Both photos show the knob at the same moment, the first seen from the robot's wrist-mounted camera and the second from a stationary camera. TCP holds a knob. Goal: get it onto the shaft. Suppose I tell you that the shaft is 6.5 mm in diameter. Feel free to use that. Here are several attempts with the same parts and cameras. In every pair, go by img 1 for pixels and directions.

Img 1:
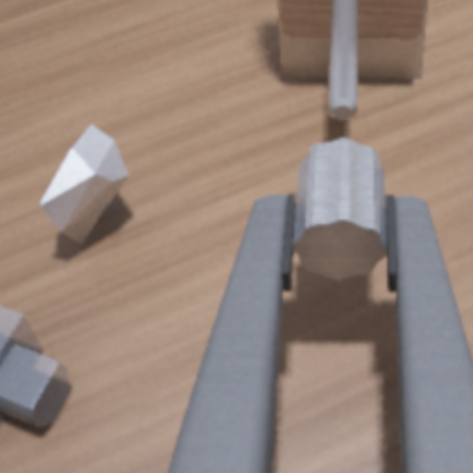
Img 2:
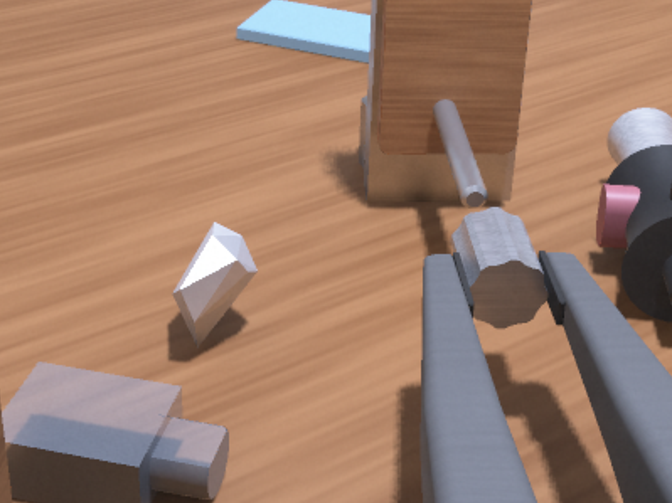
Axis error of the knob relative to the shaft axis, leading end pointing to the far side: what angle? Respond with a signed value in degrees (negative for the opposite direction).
0
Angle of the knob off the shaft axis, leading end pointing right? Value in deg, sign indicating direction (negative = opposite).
0
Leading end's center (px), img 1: [341, 169]
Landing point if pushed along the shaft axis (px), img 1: [342, 113]

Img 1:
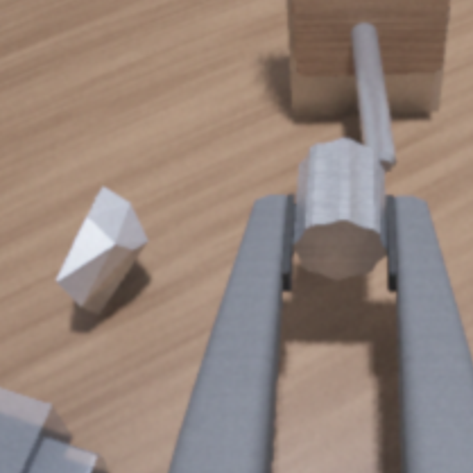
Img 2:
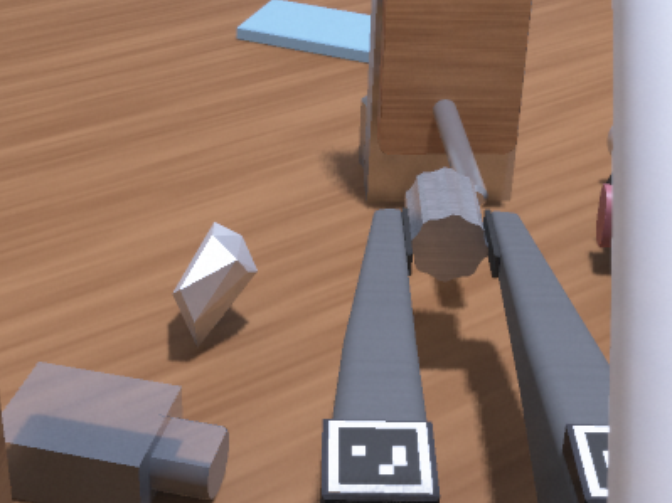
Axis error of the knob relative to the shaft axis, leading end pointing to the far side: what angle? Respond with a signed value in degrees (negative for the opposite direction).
0
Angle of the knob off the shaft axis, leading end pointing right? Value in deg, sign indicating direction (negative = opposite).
4
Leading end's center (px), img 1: [341, 169]
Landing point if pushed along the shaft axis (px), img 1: [341, 165]

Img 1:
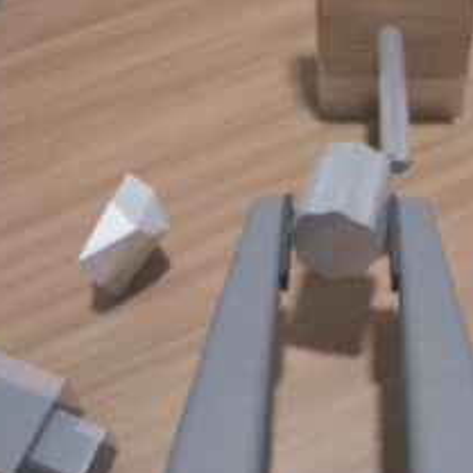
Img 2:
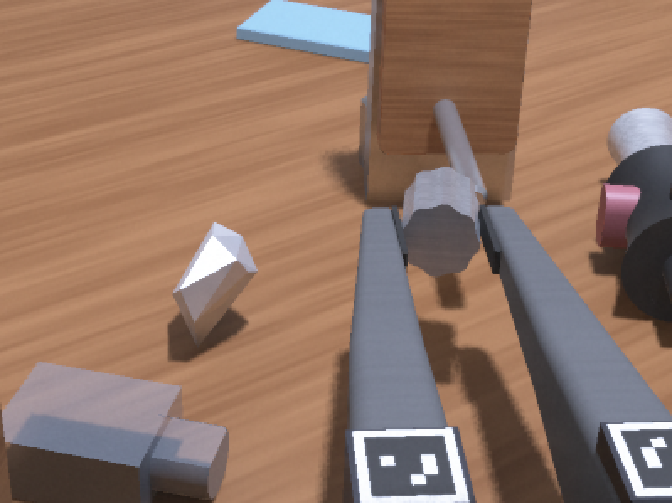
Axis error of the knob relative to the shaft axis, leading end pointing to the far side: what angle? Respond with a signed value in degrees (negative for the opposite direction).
7
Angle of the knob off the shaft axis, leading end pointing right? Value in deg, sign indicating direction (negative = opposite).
10
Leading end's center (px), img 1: [354, 174]
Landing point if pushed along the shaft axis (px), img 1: [354, 156]
